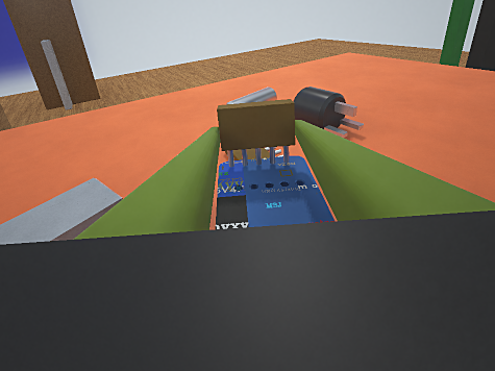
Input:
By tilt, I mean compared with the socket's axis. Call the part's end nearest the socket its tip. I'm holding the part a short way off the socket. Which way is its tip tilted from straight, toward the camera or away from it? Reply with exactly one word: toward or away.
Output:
toward

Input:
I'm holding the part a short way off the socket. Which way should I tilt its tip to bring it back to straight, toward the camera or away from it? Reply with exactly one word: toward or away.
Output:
away

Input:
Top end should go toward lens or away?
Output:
toward

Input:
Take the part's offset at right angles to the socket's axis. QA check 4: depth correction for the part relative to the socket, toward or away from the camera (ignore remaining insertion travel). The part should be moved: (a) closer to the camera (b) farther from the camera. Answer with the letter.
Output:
a

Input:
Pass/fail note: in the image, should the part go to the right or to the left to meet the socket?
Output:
To the right

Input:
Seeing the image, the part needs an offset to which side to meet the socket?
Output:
The right
